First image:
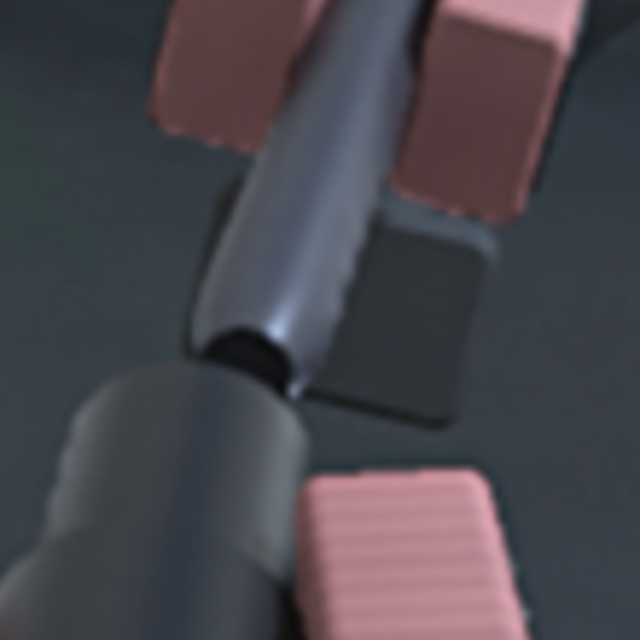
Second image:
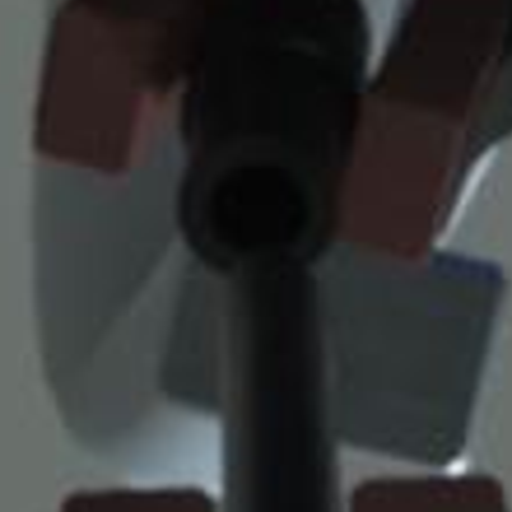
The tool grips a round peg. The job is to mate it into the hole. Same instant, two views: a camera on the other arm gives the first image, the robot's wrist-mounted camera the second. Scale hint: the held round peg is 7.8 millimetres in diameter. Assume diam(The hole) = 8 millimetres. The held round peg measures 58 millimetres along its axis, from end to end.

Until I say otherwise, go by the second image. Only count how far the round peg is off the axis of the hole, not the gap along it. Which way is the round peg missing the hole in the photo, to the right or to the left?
It's missing it to the right.
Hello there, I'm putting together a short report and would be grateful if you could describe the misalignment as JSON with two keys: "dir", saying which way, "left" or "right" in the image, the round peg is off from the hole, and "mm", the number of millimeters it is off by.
{"dir": "right", "mm": 2}
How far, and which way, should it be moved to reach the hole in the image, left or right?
2 mm left
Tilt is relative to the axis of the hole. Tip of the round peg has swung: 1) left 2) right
1
